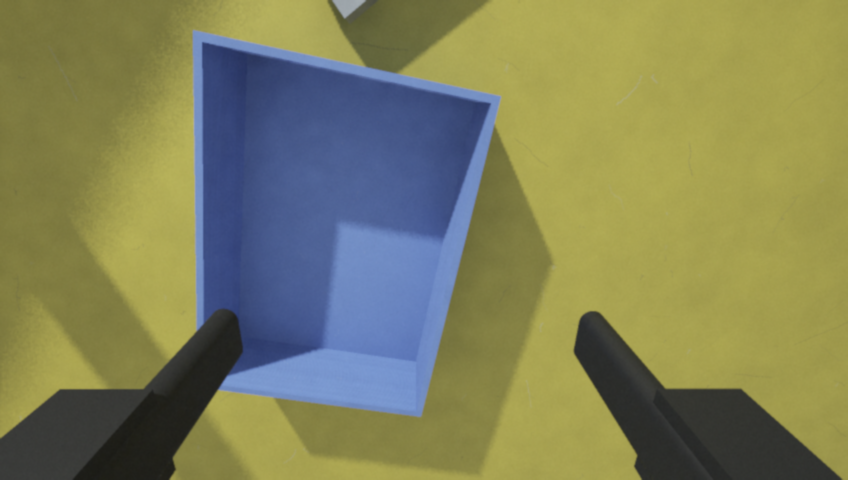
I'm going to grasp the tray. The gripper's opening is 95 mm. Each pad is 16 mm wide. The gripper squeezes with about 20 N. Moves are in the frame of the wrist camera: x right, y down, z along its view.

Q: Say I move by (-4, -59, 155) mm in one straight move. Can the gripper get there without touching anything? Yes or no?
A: No
